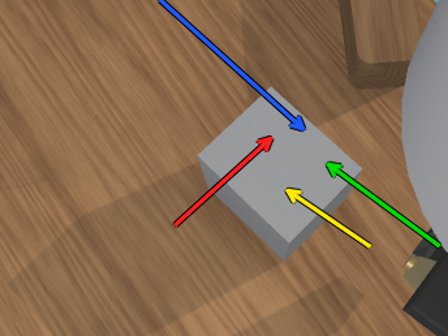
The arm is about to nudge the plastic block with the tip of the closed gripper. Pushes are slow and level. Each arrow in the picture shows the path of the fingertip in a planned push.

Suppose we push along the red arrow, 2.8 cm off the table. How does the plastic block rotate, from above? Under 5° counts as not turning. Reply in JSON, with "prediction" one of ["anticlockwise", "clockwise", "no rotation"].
{"prediction": "clockwise"}
